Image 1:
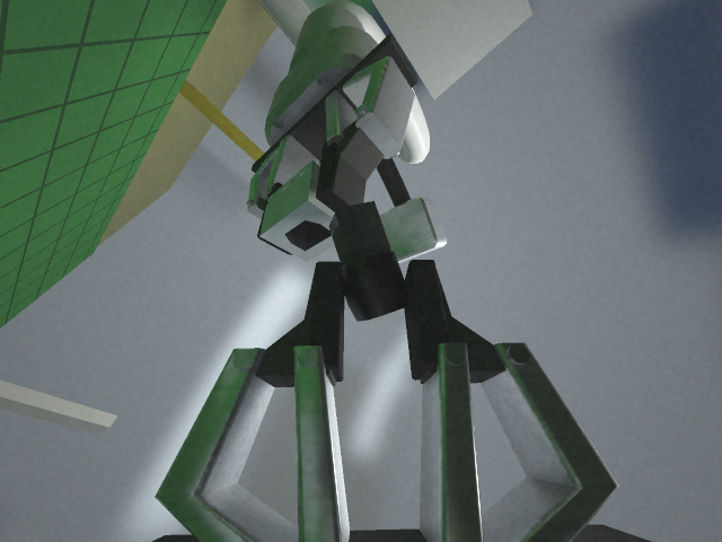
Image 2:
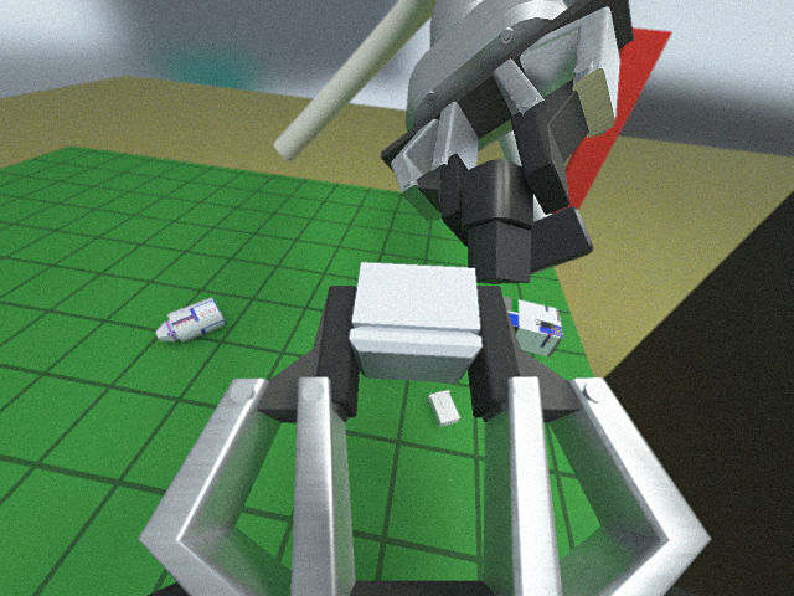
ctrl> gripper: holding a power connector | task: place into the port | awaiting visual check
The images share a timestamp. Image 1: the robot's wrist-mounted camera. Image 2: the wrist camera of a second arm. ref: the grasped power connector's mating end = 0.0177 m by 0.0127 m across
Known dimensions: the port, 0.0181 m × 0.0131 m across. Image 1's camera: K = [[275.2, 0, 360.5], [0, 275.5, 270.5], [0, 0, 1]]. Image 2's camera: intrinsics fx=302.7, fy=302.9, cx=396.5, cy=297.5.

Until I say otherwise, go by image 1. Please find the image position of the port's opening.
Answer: (307,235)

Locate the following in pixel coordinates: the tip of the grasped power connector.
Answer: (349,215)

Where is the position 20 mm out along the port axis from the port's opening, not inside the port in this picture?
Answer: (302,277)

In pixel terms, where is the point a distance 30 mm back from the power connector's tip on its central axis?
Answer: (377,300)

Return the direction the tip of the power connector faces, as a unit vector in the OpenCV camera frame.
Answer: [-0.31, -0.94, 0.11]

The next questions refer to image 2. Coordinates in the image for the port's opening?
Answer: (415,290)

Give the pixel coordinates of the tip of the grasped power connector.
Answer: (496,282)

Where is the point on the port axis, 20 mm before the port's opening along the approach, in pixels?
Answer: (417,240)

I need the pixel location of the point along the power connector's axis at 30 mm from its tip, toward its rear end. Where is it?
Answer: (497,188)

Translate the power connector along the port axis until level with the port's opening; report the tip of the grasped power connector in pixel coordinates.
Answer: (498,300)

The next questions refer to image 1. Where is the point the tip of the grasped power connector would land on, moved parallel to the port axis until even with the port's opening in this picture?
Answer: (349,201)

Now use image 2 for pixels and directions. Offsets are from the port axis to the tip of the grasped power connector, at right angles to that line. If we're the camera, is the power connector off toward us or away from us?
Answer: away from us

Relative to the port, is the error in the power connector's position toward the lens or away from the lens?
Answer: Away from the lens

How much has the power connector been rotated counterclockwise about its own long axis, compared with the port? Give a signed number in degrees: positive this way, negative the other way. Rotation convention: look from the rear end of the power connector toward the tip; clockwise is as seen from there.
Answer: +38

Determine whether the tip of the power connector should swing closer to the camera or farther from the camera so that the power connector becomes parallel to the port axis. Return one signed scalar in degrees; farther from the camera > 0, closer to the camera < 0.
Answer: -30

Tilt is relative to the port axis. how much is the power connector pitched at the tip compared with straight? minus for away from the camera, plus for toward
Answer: -30°

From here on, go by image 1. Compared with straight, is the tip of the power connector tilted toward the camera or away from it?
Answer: The tip is tilted 22° toward the camera.

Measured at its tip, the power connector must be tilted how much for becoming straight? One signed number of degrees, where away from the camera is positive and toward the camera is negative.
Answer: +22°
